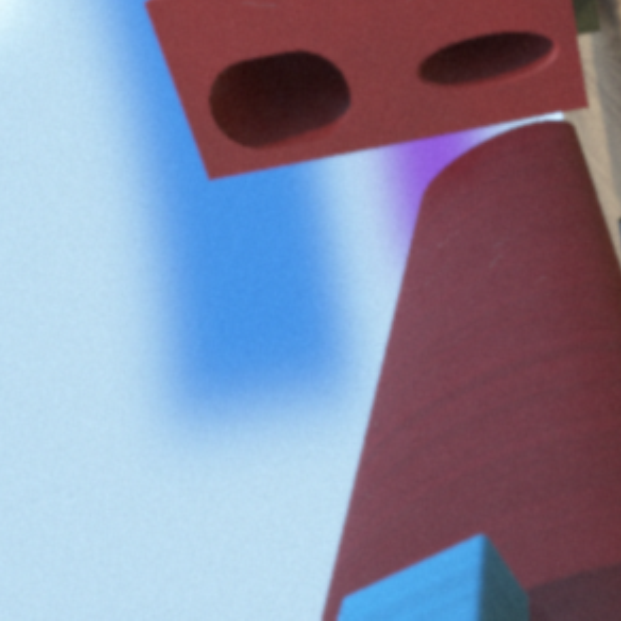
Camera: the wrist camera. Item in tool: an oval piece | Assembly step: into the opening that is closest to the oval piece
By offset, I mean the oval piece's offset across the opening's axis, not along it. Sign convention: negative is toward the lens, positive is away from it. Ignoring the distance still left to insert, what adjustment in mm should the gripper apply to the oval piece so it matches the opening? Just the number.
-5

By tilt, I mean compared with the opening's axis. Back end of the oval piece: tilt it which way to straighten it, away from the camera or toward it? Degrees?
Away from the camera, 8°

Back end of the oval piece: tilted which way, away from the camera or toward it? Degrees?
Toward the camera, 8°

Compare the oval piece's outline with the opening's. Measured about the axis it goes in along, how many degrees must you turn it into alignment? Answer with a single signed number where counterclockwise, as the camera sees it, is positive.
-18 degrees
